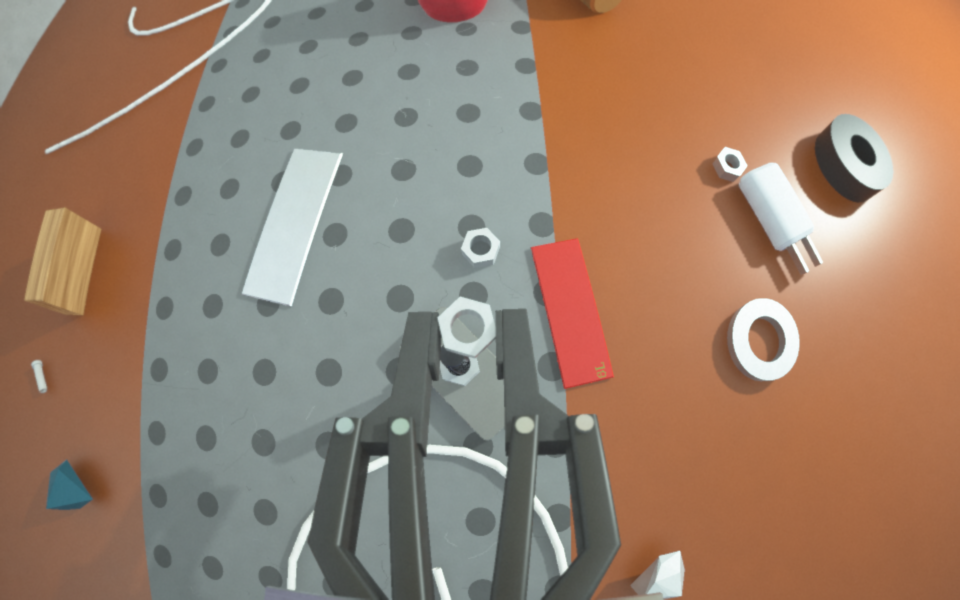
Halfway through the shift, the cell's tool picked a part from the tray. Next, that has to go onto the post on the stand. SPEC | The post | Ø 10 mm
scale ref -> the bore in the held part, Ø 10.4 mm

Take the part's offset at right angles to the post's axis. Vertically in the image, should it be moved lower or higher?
Lower
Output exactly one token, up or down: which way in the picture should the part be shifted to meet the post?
down
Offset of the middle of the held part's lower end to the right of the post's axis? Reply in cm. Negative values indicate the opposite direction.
0.70
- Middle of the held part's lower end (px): (467, 330)
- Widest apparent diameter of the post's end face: 26 px
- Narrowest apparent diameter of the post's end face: 26 px
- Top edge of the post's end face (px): (452, 341)
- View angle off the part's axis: 9°
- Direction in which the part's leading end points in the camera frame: [0.00, 0.21, 0.98]
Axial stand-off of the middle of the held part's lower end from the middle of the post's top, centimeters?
Hard to tell from nearly end-on: about 1.80 to 3.70 cm. A look from the side would help.
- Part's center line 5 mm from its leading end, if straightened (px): (467, 327)
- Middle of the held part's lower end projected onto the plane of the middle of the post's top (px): (471, 342)
